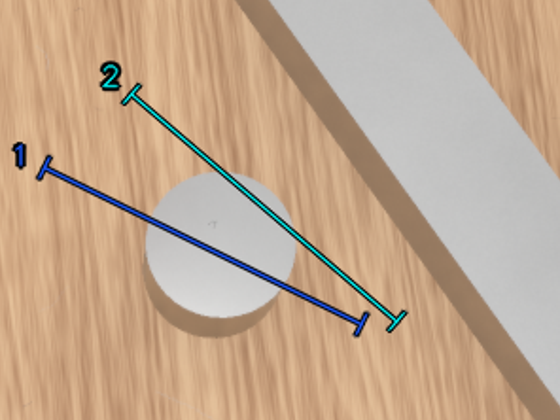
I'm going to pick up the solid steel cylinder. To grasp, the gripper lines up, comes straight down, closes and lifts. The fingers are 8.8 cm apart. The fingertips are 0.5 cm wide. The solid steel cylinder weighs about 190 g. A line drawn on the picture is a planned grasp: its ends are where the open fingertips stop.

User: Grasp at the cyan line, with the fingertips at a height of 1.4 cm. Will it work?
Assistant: No.
